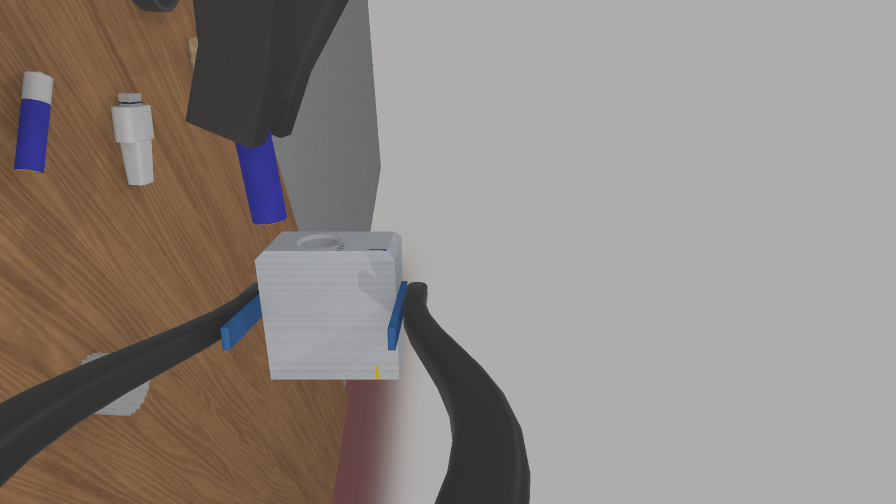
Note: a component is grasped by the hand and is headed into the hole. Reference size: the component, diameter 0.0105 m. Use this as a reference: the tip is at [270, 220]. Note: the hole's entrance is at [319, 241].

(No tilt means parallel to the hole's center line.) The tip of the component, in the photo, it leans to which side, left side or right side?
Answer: right

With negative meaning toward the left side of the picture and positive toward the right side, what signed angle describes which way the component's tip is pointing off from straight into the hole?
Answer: +4.4°

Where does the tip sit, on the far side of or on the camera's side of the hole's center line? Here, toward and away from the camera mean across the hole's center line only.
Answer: far side
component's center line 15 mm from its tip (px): [260, 173]
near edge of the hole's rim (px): [320, 247]
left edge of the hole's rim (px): [300, 243]
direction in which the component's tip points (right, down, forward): [0.08, 0.93, 0.35]
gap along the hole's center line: 6.8 mm
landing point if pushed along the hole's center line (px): [272, 240]
